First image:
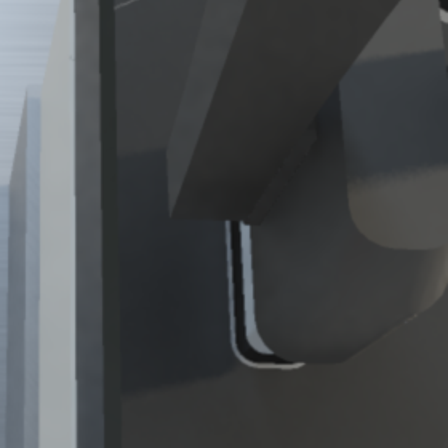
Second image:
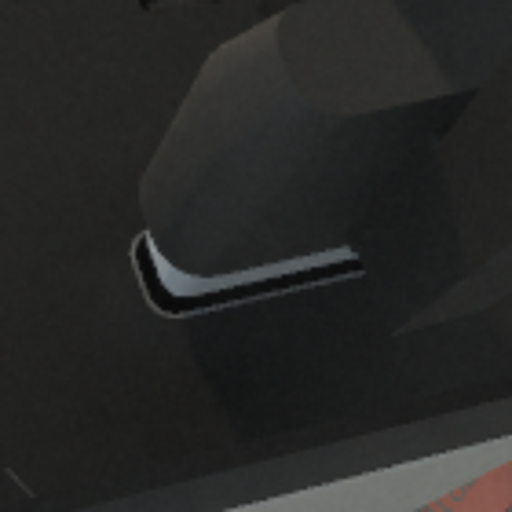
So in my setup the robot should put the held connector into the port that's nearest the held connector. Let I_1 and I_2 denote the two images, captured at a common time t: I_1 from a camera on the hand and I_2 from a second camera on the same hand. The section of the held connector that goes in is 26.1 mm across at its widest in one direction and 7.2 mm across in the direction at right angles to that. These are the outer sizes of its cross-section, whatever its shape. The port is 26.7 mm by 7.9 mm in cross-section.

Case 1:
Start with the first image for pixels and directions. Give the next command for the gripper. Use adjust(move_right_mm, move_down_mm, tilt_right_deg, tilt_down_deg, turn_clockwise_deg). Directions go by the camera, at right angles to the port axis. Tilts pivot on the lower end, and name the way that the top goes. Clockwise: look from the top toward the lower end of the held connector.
adjust(0.0, 0.0, 0, 0, 0)
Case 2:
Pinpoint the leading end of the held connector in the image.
(274, 235)
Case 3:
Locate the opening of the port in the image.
(266, 244)
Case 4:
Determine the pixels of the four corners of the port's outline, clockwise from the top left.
(225, 130), (295, 133), (311, 365), (236, 363)
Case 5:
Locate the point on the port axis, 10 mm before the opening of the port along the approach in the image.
(293, 213)
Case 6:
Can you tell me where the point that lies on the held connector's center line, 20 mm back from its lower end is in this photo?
(334, 164)
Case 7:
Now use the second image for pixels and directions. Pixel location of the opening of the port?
(281, 245)
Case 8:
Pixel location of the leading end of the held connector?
(292, 232)
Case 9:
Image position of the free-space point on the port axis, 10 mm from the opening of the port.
(319, 200)
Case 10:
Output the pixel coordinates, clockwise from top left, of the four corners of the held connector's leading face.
(140, 226), (410, 165), (442, 237), (167, 302)
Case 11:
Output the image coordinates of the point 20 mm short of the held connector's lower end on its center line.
(379, 129)
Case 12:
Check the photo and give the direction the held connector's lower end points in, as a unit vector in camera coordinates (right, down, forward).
[-0.08, 0.40, 0.92]
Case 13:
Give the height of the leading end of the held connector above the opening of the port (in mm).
3
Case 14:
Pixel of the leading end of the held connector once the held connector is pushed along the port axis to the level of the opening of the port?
(281, 245)
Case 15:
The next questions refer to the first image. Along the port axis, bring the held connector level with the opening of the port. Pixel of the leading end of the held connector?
(266, 244)
